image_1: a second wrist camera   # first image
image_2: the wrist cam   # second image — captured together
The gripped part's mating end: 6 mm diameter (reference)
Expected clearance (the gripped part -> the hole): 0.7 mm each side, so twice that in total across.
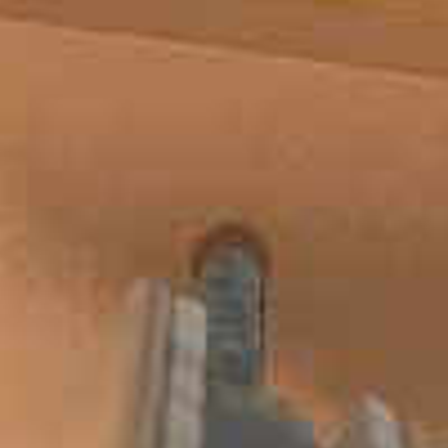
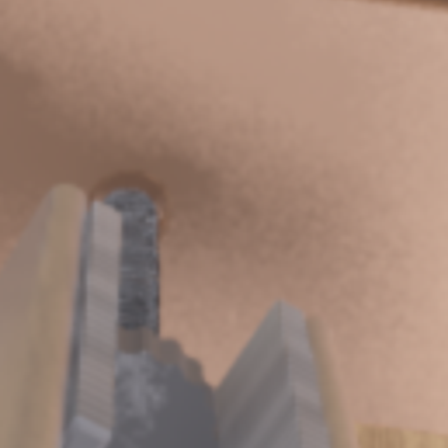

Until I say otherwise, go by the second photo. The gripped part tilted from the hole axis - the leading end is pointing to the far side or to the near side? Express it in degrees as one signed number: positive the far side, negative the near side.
0
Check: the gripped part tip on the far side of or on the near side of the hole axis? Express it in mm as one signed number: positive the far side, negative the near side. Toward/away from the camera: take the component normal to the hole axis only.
-0.6
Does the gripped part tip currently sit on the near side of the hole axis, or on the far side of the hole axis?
near side
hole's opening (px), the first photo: (230, 263)
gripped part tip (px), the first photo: (231, 280)
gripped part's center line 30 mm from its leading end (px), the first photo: (229, 417)
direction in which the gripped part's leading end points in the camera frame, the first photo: [0.06, -0.37, 0.93]
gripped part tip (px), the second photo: (128, 215)
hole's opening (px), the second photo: (130, 210)
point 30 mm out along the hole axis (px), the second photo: (125, 345)
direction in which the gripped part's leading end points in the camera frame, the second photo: [0.06, -0.38, 0.92]
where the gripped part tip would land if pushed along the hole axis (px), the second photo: (128, 204)
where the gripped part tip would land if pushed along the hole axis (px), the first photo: (232, 269)
